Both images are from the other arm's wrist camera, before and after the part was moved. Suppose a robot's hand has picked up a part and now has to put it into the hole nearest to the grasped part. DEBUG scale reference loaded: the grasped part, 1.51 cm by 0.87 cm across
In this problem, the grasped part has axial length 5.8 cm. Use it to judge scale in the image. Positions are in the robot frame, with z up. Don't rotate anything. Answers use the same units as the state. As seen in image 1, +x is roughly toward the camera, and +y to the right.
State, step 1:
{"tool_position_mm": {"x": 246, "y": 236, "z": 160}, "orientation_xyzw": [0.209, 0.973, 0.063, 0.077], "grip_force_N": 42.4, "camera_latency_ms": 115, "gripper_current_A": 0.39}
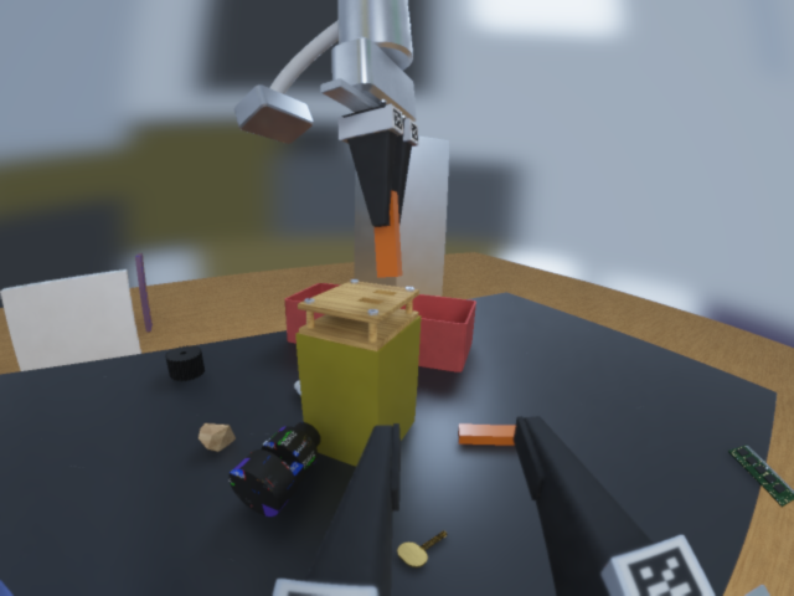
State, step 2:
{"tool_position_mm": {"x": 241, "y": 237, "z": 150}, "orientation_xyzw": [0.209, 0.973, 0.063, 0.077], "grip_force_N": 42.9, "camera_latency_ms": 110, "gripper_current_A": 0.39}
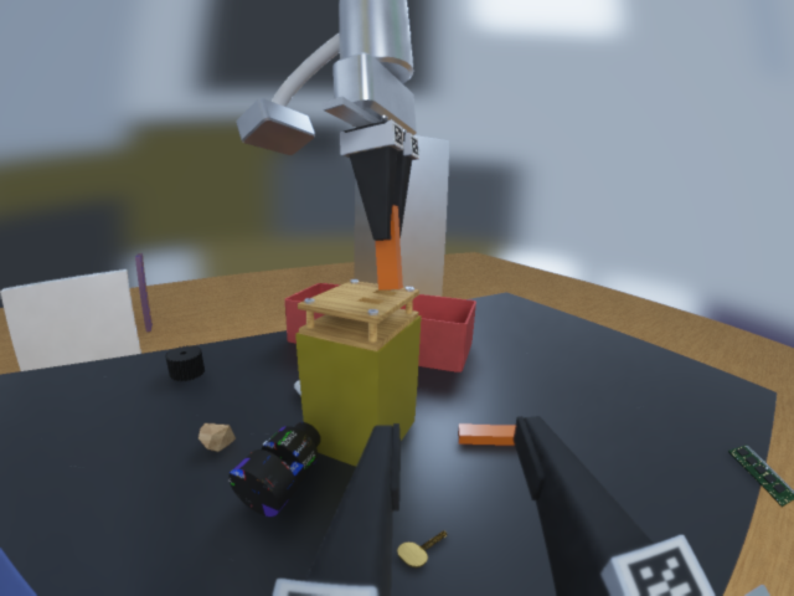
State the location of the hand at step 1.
{"x": 246, "y": 236, "z": 160}

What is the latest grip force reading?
42.9 N

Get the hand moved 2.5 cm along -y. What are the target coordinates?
{"x": 241, "y": 212, "z": 150}
